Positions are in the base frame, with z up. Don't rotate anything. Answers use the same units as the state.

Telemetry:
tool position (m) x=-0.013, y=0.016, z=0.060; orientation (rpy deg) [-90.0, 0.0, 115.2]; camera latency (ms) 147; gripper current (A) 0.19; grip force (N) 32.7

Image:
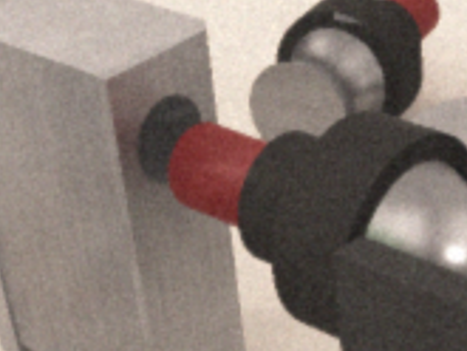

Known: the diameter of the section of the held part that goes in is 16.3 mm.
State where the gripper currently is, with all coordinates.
x=-0.013, y=0.016, z=0.060

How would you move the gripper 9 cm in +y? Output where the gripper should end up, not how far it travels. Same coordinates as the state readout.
x=-0.013, y=0.106, z=0.060
